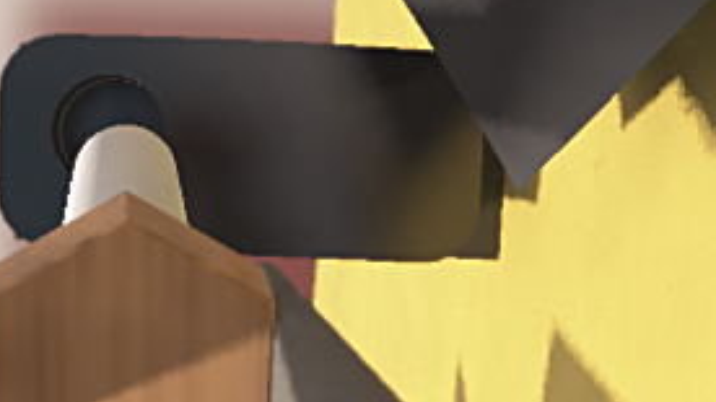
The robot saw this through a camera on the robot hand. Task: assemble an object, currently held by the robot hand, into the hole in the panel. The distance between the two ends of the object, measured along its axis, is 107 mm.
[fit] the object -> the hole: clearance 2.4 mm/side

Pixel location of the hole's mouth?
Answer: (106, 130)

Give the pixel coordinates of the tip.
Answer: (125, 173)

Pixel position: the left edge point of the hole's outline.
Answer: (48, 130)

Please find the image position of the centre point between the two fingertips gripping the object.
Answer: (125, 300)

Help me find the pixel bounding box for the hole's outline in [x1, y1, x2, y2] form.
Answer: [49, 73, 164, 188]

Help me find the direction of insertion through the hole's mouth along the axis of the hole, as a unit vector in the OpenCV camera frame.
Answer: [0.09, -0.14, 0.99]

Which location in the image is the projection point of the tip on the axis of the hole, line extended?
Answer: (99, 128)

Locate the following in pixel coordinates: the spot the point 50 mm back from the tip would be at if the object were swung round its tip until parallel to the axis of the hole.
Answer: (105, 178)

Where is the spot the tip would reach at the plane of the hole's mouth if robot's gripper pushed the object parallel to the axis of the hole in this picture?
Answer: (130, 172)

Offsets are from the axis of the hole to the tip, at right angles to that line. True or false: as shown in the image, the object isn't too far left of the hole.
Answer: True

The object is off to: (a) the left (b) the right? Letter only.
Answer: b

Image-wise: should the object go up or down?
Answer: Up

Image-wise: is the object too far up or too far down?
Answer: Too far down

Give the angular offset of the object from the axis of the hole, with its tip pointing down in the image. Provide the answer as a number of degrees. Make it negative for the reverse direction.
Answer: -11

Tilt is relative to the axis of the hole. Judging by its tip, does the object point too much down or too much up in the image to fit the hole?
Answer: up

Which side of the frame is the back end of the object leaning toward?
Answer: Right
